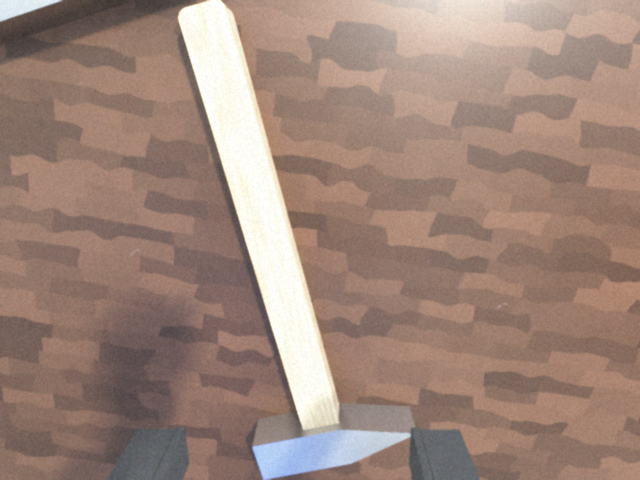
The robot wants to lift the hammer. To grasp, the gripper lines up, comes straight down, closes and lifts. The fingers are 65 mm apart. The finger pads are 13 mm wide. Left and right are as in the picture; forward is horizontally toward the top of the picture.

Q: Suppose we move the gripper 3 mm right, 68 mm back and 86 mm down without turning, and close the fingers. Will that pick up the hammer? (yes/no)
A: no

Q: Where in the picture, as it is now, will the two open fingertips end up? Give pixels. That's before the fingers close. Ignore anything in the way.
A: (254, 433) and (379, 433)

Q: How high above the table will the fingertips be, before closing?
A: 10 mm
